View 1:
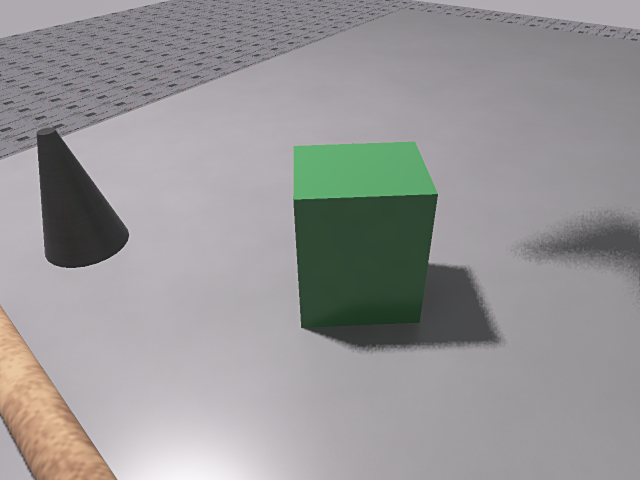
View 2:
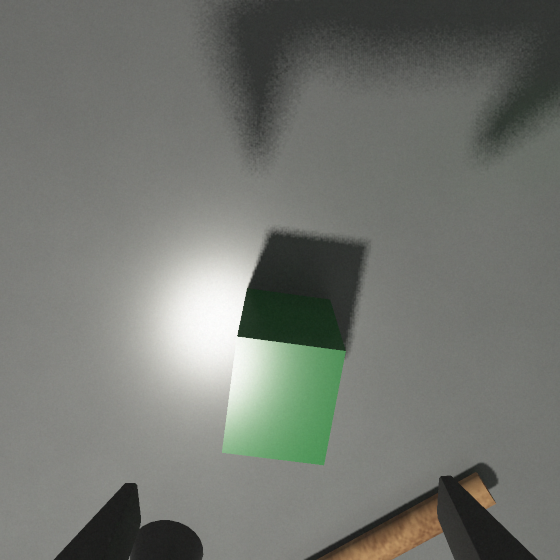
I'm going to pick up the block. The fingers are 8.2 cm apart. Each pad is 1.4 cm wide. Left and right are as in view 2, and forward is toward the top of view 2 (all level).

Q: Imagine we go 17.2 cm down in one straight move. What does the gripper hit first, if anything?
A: The block
